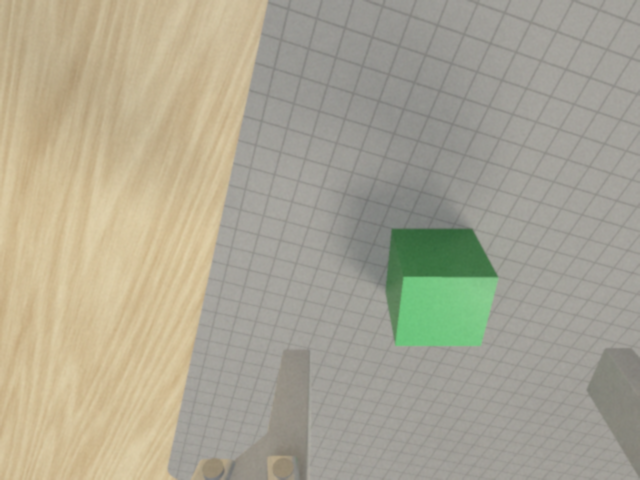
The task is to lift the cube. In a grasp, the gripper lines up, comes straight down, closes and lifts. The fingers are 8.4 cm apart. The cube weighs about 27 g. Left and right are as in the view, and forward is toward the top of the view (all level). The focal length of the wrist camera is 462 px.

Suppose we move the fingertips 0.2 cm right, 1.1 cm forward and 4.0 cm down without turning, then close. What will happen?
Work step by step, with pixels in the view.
Open fingertips: (318, 263) and (554, 262)
Their height above the table: 1.8 cm
Way in: clear.
The fingers overlap it by 1.3 cm from their tips.
Width at the pads: 3.0 cm
Once gripped, the pads press on it head-on.
Weight: about 27 g
Center of mass: (434, 285), 1.1 cm horizontally from the middle of where it's gripped
The pads can hold that.
Answer: It's held firmly, and lifts cleanly.

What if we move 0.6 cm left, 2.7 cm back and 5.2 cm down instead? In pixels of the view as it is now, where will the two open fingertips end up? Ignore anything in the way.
(298, 319) and (497, 318)
